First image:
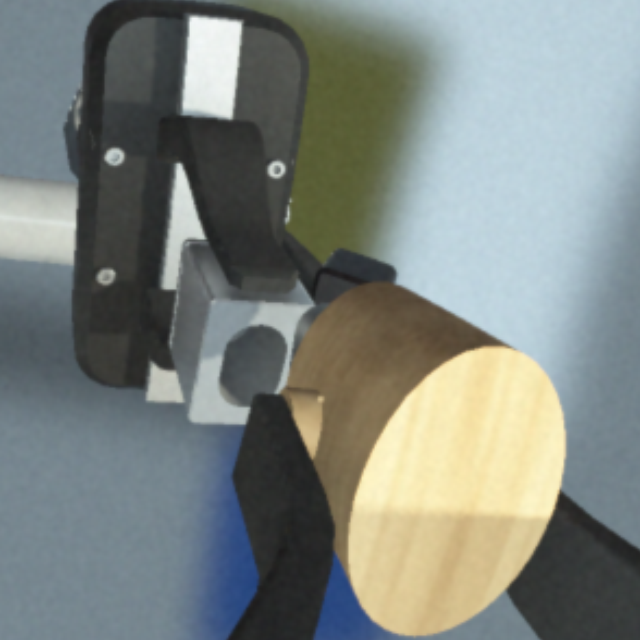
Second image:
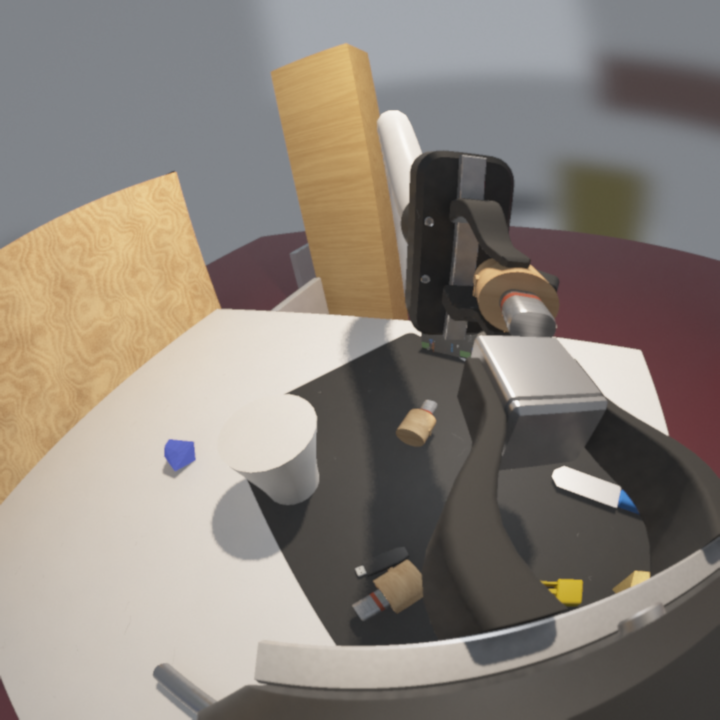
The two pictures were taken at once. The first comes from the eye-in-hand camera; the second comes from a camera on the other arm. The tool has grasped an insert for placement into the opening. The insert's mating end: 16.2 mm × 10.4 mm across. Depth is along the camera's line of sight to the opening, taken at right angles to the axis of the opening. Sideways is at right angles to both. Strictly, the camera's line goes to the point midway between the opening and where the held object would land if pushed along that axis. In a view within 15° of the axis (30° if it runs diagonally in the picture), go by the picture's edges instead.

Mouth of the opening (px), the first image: (252, 367)
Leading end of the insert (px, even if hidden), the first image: (320, 350)
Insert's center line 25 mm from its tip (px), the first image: (371, 403)
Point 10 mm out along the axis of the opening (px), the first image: (266, 399)
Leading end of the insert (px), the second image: (533, 327)
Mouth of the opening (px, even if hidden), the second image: (510, 367)
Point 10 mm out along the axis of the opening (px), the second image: (499, 348)
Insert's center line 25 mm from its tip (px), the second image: (519, 302)
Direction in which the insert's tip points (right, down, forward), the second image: [-0.26, 0.48, -0.84]
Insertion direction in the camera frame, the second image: [0.00, 0.57, -0.82]
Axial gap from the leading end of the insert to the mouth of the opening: 10.4 mm
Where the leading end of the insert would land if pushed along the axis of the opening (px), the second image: (547, 345)
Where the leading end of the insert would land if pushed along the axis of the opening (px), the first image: (302, 319)
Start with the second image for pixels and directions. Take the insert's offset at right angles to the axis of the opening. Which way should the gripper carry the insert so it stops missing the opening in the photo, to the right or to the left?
It should carry it to the left.
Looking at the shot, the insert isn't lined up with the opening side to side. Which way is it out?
Right
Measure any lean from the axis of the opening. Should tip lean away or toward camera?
away
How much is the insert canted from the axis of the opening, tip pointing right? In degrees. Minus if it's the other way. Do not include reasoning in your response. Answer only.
-7
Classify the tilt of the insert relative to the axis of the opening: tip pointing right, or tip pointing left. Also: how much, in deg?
7° left
